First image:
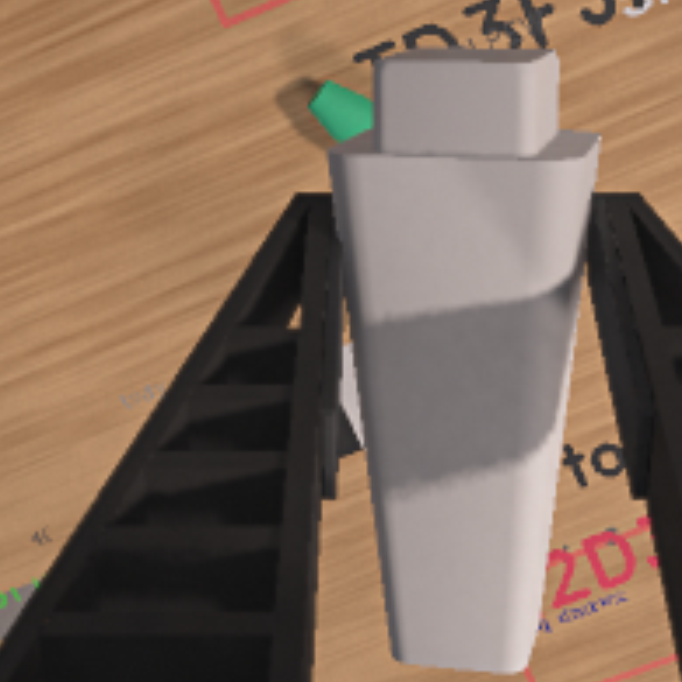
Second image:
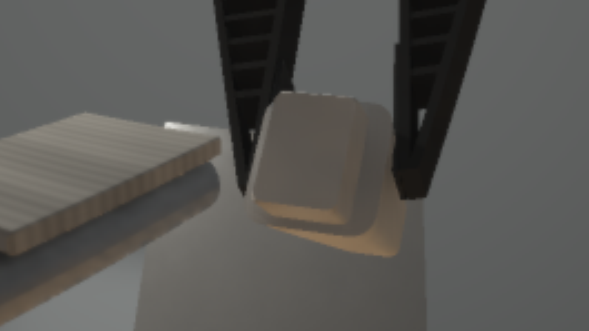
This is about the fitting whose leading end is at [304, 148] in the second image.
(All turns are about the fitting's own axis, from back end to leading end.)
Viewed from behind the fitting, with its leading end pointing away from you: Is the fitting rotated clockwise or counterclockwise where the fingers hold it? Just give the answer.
counterclockwise
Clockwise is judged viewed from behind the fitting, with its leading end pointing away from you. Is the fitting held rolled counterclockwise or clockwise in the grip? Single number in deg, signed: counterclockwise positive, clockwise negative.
12.4
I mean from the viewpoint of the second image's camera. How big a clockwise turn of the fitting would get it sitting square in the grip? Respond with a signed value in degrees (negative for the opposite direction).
-12.4
